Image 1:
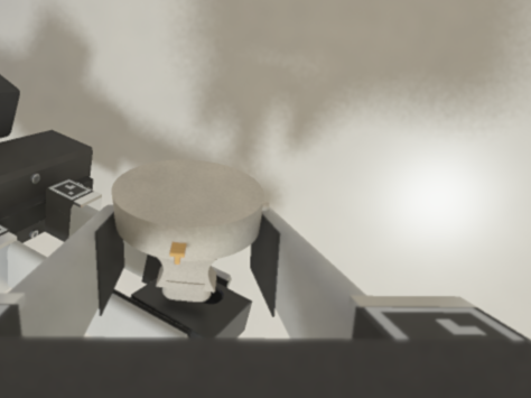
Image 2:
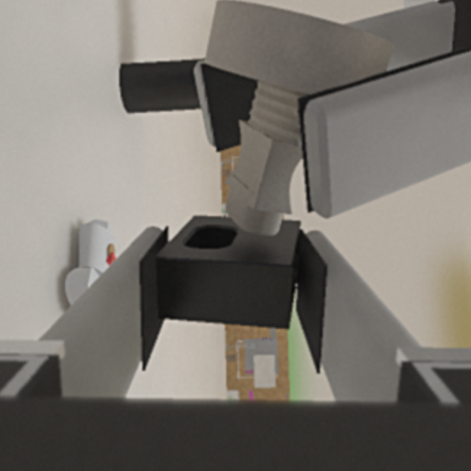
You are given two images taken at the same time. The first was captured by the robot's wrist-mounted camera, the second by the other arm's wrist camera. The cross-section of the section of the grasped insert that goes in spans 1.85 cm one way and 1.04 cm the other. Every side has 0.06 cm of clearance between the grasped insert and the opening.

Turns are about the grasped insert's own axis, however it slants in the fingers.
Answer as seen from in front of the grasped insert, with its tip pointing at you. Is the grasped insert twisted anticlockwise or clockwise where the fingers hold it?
anticlockwise
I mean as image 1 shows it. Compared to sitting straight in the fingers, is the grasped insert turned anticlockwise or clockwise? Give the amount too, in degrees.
7° clockwise
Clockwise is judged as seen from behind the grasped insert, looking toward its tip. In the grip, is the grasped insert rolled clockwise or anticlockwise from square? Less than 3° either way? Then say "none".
clockwise
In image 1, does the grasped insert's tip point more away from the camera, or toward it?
away
